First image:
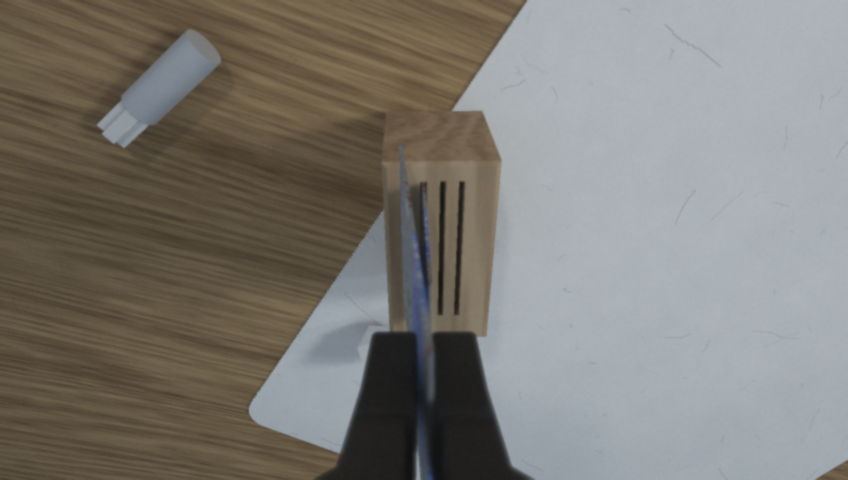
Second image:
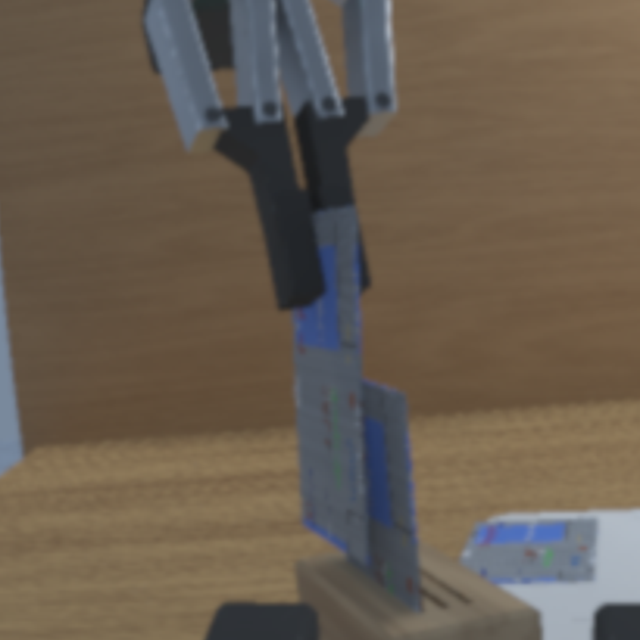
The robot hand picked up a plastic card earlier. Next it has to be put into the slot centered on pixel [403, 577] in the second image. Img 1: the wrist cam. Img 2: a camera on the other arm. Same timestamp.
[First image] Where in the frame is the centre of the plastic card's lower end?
[402, 226]
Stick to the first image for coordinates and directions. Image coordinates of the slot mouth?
[441, 254]
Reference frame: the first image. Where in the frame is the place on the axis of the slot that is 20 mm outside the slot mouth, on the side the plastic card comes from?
[445, 290]
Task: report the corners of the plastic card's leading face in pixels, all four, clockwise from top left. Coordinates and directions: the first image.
[399, 149], [402, 148], [405, 292], [403, 292]
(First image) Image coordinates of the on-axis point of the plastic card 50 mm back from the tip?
[414, 330]
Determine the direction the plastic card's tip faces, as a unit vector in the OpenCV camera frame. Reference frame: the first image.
[-0.09, -0.51, 0.86]
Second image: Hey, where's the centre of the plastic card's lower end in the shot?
[333, 543]
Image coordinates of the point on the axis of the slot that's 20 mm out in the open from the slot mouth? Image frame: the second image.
[396, 501]
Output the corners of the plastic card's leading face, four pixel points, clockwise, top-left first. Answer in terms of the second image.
[303, 525], [306, 524], [368, 565], [364, 565]
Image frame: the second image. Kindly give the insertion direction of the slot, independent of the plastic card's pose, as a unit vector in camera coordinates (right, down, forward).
[0.07, 0.98, 0.16]
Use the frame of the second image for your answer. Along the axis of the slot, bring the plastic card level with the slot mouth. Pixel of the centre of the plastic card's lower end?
[335, 570]
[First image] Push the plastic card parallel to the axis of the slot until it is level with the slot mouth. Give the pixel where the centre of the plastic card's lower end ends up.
[403, 214]
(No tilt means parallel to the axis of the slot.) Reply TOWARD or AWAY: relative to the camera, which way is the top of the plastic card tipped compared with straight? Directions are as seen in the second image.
AWAY
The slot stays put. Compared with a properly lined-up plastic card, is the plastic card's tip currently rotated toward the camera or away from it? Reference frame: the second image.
The tip is rotated 3° toward the camera.
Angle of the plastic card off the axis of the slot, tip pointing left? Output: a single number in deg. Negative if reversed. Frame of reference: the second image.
3
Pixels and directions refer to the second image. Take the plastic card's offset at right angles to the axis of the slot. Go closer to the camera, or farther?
Closer.
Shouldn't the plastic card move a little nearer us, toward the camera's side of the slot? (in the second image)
Yes
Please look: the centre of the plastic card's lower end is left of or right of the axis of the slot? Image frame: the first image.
Left
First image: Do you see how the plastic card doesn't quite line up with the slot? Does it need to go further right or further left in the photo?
It needs to go further right.
